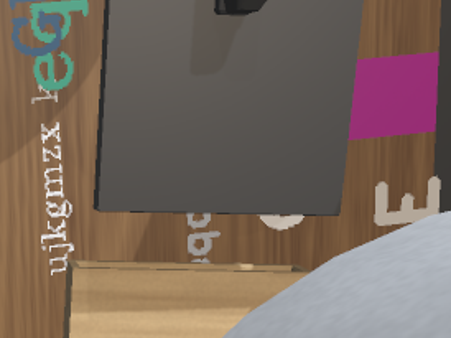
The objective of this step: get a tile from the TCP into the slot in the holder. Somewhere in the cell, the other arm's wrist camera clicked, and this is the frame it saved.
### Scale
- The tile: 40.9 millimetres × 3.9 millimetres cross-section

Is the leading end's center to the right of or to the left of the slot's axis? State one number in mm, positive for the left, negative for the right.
-3.9
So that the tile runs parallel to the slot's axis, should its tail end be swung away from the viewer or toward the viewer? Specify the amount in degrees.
toward, 2°
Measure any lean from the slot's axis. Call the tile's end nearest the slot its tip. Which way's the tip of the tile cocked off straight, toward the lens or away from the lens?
Toward
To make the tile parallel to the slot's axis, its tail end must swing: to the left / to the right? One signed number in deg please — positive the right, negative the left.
0
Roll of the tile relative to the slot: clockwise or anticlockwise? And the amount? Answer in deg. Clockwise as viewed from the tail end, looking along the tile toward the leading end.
anticlockwise, 2°
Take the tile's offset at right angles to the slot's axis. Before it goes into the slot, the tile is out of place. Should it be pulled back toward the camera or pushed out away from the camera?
Pushed out
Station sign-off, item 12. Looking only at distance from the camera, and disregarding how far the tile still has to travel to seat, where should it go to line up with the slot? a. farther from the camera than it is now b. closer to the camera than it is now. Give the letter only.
a
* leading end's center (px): (215, 212)
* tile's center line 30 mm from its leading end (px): (230, 27)
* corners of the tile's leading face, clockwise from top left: (93, 209), (328, 213), (339, 216), (98, 211)
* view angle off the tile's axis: 85°
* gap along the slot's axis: 12.6 mm
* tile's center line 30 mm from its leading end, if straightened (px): (232, 27)
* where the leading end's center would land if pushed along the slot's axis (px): (209, 285)
